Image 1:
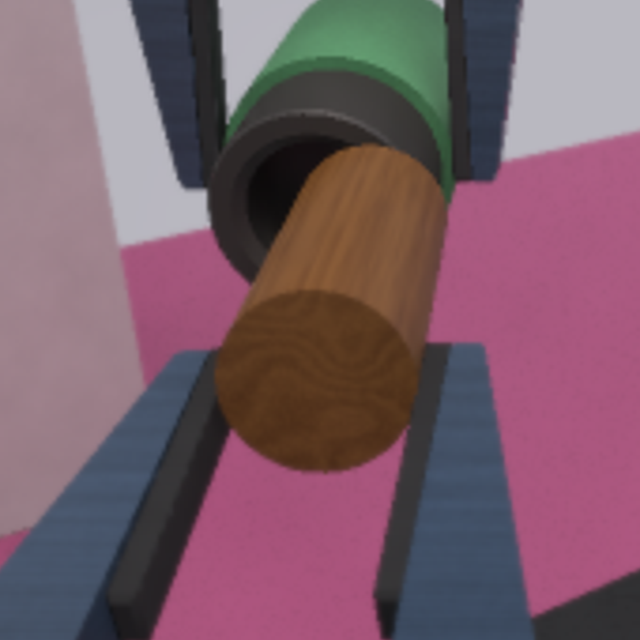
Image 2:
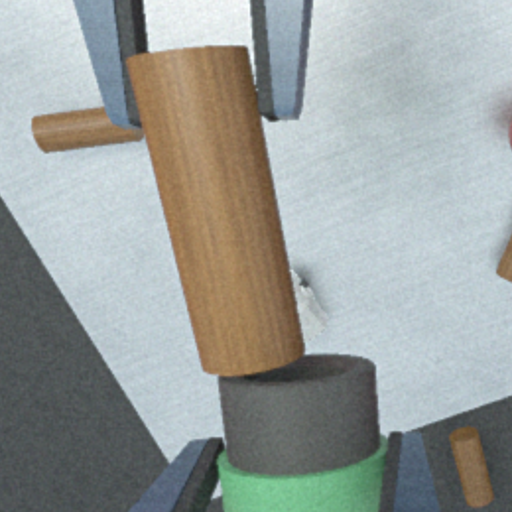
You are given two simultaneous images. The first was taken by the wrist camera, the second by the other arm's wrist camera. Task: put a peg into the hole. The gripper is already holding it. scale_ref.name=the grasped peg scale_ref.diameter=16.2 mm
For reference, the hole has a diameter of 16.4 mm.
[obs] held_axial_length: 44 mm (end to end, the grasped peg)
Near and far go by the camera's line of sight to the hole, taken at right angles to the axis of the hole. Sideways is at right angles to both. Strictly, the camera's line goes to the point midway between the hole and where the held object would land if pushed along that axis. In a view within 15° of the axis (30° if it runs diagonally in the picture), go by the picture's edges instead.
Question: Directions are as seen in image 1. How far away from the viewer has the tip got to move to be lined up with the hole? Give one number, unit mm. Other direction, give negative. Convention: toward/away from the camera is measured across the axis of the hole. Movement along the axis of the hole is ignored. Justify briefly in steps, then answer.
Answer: Image 1: tip at (372, 217), hole at (317, 215)
Image 2: tip at (254, 358), hole at (297, 368)
Let g be the gap along the axis, d the offset away from image 1's camera, and s the offset to the right in image 1
s ≈ 5.6 mm
In image 1 it looks -2.4 mm out along the axis: 0.46 g + 0.89 d - 0.03 s = -2.4
In image 2 it looks 2.1 mm out along the axis: 0.98 g + 0.15 d + 0.13 s = 2.1
Solving: g = 1.9 mm, d = -3.5 mm
=> 3.5

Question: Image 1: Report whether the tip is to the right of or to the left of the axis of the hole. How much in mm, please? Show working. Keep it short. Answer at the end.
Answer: Tip at (372, 217), hole at (317, 215)
Gap along the axis ≈ 2.0 mm
Pushed straight in, it lands at (375, 210)
Its miss has a component of 51.8 px to the right
Scale that way ≈ 9.2 px/mm
Offset = 51.8 / 9.2 = 5.6 mm
=> Right, 5.6 mm

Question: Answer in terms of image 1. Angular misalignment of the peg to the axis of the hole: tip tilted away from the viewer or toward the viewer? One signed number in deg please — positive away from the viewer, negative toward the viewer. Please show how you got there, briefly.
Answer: Tip at (372, 217)
30 mm back along its center line: (337, 320)
If it were straight, that would be at (319, 356)
The difference has a component of 37.9 px toward the viewer
At about 9.54 px/mm, that's 37.9 / 9.54 = 4.0 mm
Its tail end leans asin(4.0 / 30) = 8° that way, so its tip points away from the viewer
=> 8
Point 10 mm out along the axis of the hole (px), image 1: (298, 255)
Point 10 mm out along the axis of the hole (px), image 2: (291, 304)
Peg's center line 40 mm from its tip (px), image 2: (194, 82)
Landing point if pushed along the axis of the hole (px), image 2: (255, 370)
